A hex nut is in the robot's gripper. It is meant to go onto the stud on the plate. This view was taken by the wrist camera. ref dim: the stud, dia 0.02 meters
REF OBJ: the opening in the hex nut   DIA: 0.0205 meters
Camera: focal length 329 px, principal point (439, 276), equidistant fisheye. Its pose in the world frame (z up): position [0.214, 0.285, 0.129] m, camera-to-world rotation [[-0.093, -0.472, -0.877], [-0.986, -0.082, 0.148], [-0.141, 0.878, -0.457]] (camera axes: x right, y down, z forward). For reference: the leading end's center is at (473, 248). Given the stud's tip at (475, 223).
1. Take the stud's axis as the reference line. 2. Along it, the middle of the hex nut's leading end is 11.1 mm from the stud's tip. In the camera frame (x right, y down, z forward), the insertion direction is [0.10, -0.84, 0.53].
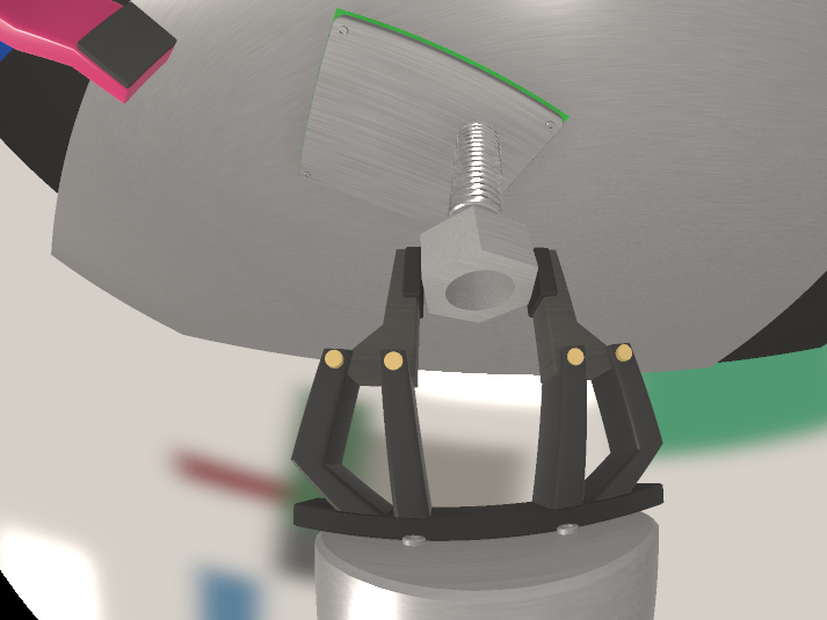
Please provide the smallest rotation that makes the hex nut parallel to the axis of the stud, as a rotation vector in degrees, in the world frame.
[-9, -4, 1]

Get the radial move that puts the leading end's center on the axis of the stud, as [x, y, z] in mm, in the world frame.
[0.0, 0.0, 0.0]

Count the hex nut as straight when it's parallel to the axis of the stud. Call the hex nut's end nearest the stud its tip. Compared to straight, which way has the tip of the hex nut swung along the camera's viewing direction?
Away from the camera

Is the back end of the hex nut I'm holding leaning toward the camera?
Yes.

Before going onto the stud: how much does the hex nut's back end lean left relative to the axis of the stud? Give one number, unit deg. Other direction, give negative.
-9

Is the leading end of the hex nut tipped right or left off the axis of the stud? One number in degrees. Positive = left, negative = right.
9

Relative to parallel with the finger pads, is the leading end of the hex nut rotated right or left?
left
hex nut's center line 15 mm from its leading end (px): (479, 286)
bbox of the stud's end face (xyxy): [448, 204, 501, 239]
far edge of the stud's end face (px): (474, 239)
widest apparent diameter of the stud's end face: 53 px
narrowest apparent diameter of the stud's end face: 35 px
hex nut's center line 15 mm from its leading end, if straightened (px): (471, 288)
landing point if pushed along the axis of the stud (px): (474, 223)
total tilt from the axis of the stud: 10 deg
